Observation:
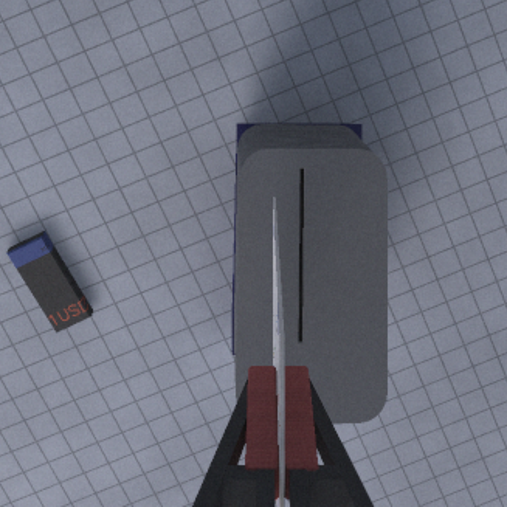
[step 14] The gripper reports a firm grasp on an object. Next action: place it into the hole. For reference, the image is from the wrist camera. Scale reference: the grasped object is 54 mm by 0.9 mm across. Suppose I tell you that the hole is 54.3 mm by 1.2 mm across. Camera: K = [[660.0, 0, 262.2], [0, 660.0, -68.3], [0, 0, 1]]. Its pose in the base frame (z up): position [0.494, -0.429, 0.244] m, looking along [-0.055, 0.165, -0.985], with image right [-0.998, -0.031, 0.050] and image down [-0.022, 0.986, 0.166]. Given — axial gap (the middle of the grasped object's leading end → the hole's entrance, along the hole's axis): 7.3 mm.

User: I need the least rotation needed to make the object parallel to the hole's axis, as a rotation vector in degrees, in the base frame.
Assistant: [0, -3, -1]
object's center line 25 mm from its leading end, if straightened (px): (280, 325)
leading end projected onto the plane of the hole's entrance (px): (272, 276)
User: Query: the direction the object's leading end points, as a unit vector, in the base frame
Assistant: [-0.06, 0.26, -0.96]
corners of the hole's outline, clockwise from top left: (300, 171), (304, 171), (302, 338), (298, 338)
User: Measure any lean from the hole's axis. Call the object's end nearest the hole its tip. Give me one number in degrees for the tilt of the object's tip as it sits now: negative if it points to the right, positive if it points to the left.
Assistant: -3°
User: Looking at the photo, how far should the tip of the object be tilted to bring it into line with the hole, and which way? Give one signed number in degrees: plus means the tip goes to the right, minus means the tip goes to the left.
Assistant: -3°
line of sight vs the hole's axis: 21°
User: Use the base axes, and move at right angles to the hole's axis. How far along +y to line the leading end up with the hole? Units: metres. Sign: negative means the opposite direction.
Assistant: -0.007
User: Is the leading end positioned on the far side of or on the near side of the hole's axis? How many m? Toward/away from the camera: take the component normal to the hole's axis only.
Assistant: far side, 0.004 m
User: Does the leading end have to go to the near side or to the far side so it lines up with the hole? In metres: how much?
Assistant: near side, 0.004 m
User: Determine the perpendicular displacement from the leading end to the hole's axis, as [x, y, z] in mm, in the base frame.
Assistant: [-9.3, -6.6, -1.8]
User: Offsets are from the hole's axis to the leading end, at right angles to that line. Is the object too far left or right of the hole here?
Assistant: left
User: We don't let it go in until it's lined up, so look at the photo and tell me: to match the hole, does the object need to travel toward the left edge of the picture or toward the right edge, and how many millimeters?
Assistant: Toward the right edge, 11 mm
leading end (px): (274, 285)
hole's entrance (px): (301, 254)
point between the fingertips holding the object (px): (278, 380)
